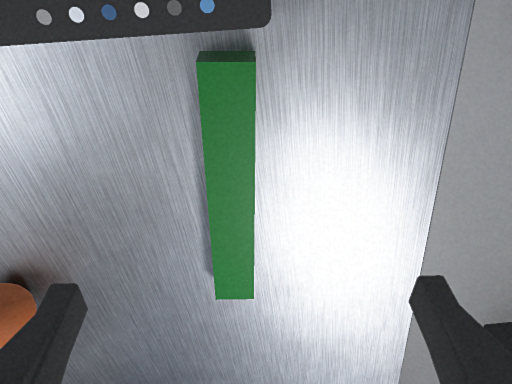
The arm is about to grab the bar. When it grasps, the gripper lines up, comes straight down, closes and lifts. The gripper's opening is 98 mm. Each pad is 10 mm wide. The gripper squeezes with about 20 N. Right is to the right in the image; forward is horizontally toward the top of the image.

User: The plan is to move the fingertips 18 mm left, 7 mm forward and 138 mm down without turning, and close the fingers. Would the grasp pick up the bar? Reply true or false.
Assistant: true

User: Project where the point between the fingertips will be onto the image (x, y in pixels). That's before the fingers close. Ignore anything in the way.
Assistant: (214, 94)

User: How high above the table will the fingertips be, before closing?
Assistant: 11 mm

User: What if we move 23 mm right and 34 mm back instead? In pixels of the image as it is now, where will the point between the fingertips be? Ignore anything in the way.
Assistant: (315, 354)

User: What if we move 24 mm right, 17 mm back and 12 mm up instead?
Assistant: (330, 361)

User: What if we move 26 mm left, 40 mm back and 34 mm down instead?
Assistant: (188, 291)

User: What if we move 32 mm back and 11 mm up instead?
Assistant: (250, 383)

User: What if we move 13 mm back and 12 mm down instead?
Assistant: (249, 290)

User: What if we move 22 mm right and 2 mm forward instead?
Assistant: (321, 287)

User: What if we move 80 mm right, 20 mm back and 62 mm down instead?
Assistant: (418, 209)
